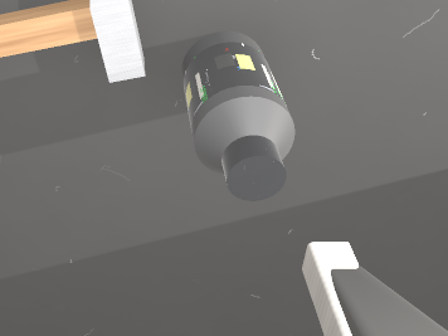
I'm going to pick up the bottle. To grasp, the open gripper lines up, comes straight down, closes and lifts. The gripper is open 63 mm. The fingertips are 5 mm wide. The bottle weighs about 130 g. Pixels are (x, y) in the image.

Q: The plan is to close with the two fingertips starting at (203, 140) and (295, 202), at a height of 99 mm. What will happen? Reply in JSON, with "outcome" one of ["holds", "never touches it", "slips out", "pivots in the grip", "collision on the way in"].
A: {"outcome": "holds"}
